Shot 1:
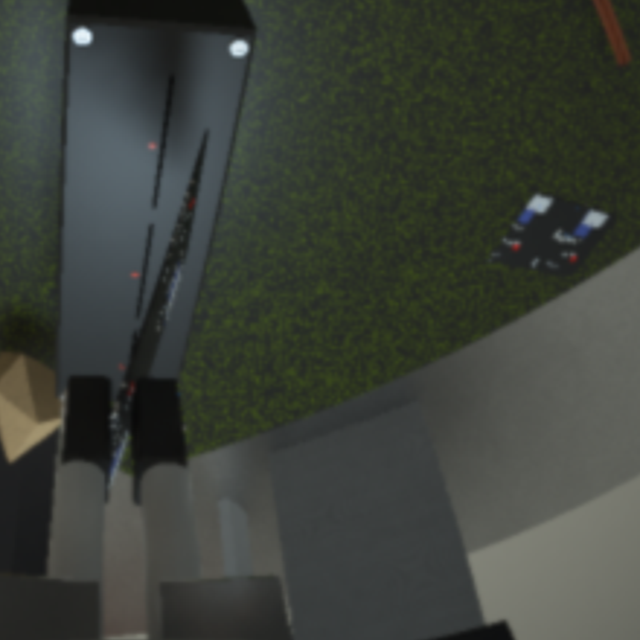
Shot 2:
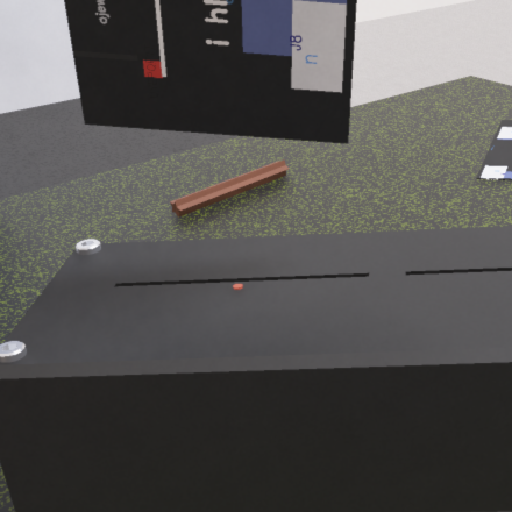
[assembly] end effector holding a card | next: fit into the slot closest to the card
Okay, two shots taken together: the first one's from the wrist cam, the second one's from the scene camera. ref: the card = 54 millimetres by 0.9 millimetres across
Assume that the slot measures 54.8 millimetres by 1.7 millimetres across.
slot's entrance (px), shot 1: (162, 145)
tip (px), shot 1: (196, 196)
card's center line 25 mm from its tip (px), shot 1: (176, 259)
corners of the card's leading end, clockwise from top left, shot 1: (205, 132), (208, 133), (188, 249), (185, 249)
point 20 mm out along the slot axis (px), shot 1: (166, 182)
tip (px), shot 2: (217, 133)
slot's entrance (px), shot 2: (240, 279)
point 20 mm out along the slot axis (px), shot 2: (227, 191)
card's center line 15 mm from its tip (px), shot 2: (213, 68)
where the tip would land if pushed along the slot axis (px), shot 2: (236, 263)
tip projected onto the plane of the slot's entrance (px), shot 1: (187, 141)
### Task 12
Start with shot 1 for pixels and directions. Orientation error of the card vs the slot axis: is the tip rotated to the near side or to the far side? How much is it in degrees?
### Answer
near side, 4.8°
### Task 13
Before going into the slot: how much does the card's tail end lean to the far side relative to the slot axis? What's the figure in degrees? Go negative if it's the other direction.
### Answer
4.8
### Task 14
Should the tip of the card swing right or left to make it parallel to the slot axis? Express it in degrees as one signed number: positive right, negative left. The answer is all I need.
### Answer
-17.9
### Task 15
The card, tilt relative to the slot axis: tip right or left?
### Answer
right
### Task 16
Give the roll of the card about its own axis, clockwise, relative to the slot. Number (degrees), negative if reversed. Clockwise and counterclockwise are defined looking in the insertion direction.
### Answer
-1.2
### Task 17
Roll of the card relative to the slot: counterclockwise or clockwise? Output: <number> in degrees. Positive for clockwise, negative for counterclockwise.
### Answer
-1.2
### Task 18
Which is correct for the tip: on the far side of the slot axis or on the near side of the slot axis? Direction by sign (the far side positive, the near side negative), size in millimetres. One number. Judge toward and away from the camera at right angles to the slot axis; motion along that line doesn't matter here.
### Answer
-0.4
